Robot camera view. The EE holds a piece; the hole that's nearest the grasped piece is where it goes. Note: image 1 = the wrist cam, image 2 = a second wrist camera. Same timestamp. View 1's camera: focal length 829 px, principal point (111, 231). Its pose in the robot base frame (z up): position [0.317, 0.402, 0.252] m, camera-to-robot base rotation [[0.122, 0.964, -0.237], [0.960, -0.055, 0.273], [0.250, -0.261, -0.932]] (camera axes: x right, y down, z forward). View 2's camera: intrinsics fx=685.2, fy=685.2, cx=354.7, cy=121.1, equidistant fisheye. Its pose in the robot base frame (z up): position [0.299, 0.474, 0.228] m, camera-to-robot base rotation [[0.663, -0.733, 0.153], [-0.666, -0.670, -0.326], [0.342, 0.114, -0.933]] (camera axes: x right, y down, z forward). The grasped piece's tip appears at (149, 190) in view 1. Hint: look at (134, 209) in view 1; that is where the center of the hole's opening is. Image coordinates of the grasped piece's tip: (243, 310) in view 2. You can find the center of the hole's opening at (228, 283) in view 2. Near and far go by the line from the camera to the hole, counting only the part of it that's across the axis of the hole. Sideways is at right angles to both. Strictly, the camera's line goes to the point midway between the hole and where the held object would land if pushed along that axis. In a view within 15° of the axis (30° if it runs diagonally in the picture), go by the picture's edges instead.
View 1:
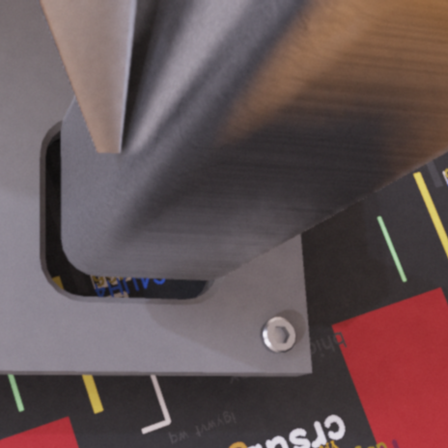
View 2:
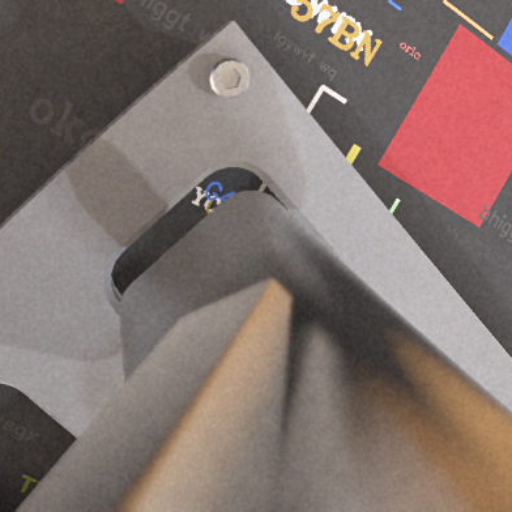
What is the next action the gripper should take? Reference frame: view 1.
It's lined up and straight, so slide it straight in.
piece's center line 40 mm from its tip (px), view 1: (272, 62)
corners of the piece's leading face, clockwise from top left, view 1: (64, 102), (226, 116), (236, 278), (64, 271)
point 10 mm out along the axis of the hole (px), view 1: (154, 188)
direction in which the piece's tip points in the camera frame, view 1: [-0.25, 0.26, 0.93]
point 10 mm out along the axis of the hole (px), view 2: (242, 309)
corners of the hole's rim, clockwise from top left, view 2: (93, 280), (237, 151), (355, 282), (223, 401)
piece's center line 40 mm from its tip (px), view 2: (345, 492)
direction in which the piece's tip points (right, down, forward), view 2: [-0.34, -0.11, 0.93]
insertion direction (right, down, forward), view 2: [-0.34, -0.11, 0.93]
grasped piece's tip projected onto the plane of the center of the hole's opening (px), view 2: (230, 285)
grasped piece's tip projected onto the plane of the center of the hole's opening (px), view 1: (131, 209)

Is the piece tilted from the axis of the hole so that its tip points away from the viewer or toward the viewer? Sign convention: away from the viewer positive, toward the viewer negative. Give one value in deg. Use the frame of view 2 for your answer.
0

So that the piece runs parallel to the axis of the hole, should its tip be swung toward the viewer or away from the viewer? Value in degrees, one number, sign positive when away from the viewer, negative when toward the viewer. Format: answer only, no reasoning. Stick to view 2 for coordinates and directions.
0

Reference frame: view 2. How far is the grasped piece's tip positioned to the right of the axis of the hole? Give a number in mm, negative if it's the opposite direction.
0.1

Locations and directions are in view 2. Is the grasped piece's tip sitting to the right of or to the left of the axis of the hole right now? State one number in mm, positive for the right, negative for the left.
0.1
